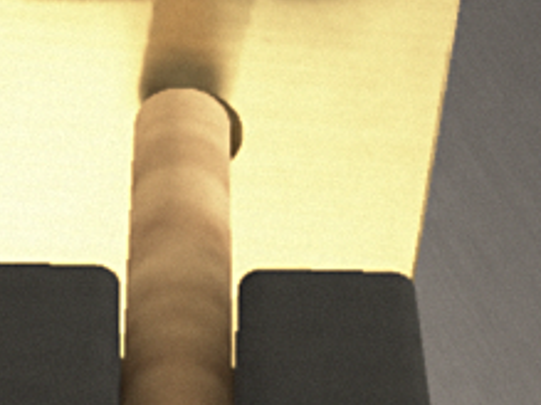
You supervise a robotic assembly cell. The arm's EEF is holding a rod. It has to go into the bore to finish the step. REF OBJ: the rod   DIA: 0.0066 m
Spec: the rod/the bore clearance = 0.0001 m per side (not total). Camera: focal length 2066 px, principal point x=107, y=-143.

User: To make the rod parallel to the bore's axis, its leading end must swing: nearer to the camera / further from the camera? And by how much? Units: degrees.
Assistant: 6° further
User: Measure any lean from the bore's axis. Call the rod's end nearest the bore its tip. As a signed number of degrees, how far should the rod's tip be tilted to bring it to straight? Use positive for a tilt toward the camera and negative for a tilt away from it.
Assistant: -6°
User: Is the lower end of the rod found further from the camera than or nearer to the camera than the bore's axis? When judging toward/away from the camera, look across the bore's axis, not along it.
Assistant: nearer
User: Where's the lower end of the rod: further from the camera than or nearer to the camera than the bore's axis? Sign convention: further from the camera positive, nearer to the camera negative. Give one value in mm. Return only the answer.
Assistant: -2
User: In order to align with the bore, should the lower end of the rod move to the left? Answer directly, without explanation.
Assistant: no
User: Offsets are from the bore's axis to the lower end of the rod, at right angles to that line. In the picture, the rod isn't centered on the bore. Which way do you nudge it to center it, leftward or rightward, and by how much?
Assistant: Rightward, 1 mm
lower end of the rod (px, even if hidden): x=181, y=122
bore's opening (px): x=194, y=133
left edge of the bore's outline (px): x=146, y=134
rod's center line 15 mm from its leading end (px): x=179, y=267
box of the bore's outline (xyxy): [146, 91, 243, 175]
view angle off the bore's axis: 31°
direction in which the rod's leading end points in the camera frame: [0.04, -0.49, 0.87]
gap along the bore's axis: 2 mm
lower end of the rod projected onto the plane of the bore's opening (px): x=181, y=108
